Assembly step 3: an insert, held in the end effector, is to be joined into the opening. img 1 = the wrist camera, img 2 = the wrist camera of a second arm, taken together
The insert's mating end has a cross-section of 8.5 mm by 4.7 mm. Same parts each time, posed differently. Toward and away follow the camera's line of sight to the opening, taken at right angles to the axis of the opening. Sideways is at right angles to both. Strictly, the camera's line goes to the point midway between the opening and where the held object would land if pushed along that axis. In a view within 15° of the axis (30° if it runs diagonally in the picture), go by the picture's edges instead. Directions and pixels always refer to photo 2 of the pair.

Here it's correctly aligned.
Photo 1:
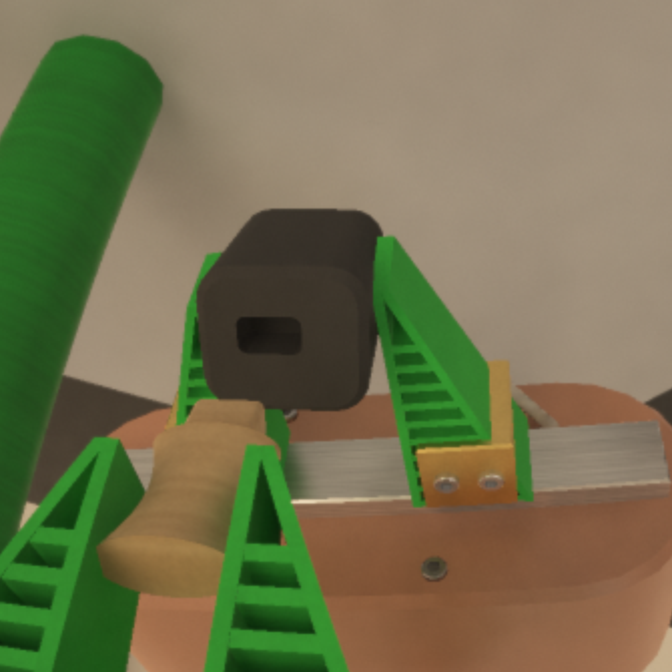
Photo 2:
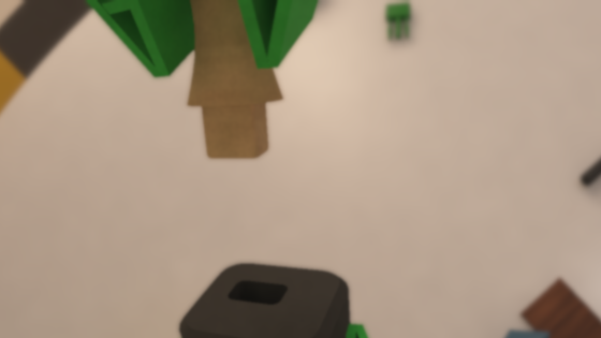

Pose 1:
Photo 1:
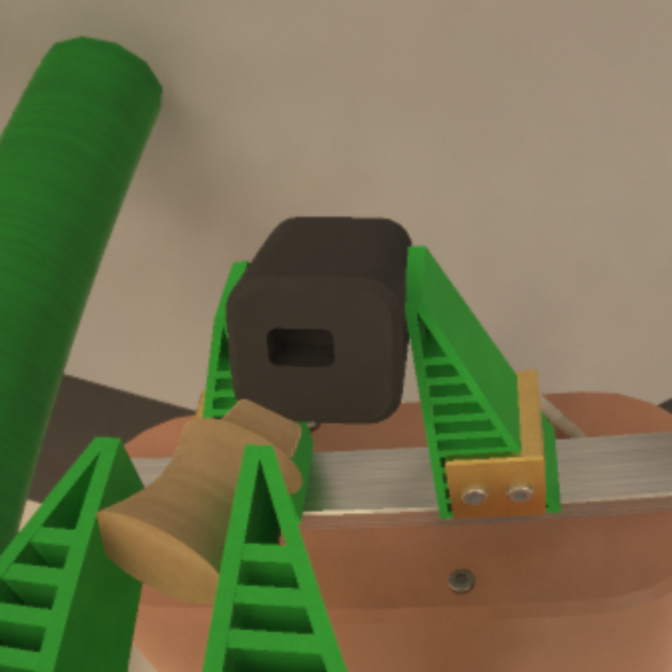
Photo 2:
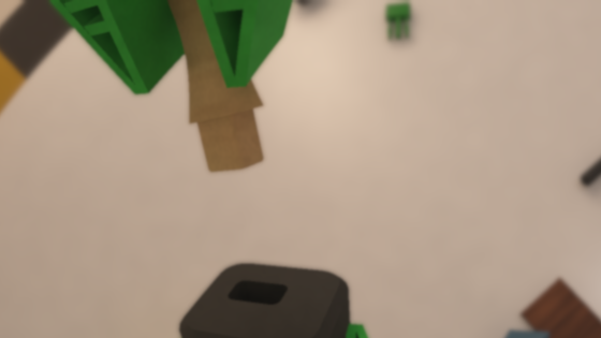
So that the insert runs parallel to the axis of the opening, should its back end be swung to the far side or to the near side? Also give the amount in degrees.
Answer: Near side, 8°
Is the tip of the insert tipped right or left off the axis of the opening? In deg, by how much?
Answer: Right, 7°
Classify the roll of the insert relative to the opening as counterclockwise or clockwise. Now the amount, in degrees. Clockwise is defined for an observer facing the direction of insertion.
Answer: Clockwise, 20°

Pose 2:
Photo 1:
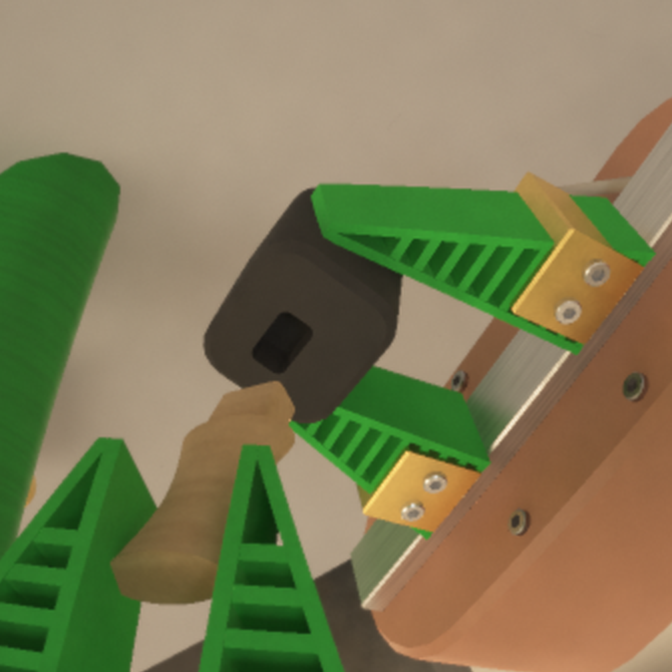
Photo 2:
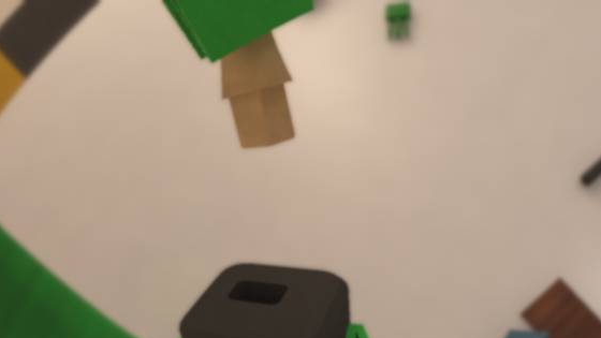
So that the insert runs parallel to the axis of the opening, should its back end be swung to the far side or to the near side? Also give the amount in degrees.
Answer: Near side, 8°
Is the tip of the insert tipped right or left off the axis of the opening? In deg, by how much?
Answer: Right, 9°
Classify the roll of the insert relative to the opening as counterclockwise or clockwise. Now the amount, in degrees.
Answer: Clockwise, 31°

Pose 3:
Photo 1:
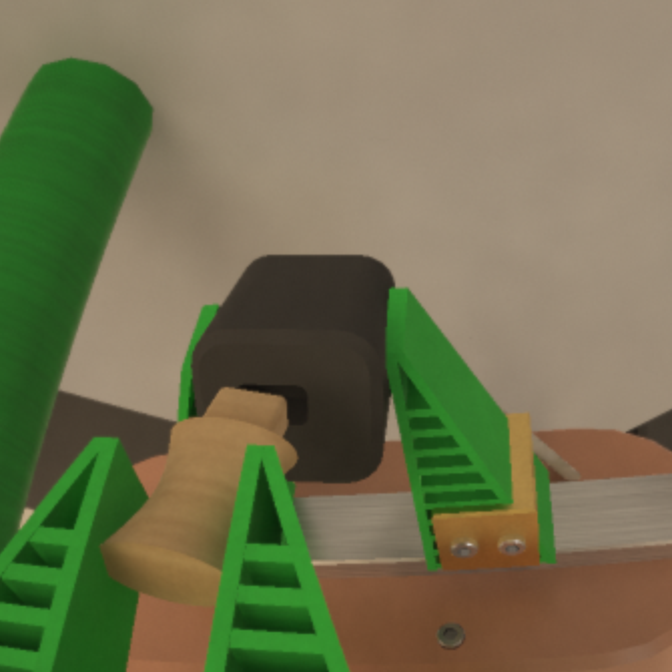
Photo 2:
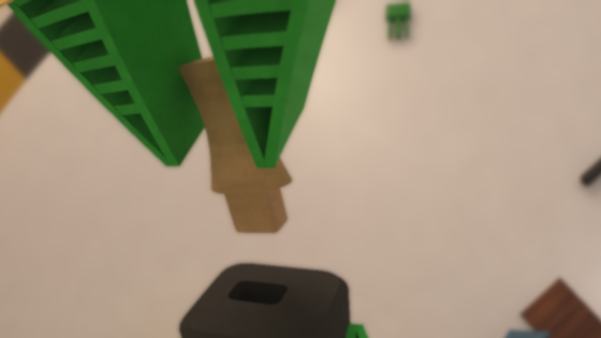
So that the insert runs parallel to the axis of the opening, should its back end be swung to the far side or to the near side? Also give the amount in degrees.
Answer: Far side, 2°
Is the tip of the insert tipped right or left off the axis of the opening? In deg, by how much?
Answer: Right, 8°
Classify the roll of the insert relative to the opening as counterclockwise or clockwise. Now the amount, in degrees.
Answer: Clockwise, 5°
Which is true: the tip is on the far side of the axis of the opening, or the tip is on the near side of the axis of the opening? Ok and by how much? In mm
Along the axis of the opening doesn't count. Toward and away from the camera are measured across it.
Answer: Far side, 4.4 mm
